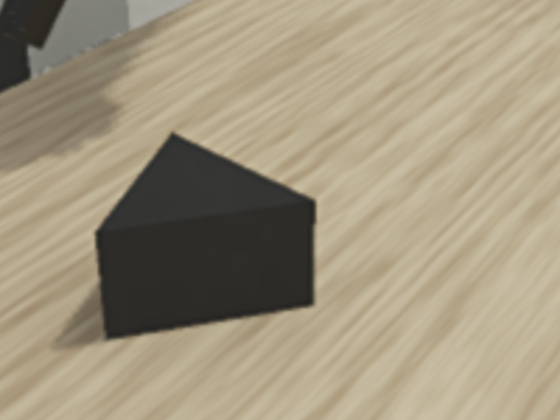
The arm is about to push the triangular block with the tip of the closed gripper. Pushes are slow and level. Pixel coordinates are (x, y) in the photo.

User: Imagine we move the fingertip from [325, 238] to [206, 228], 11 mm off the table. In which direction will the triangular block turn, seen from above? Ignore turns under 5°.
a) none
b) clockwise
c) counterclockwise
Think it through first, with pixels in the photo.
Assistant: In the photo, it goes mostly left.
The center of mass is at [197, 239]. Projected to the push's height, it's at [198, 262].
The push's line passes above the center of mass.
Pushing left, above the center of mass, turns it counterclockwise.
Answer: c
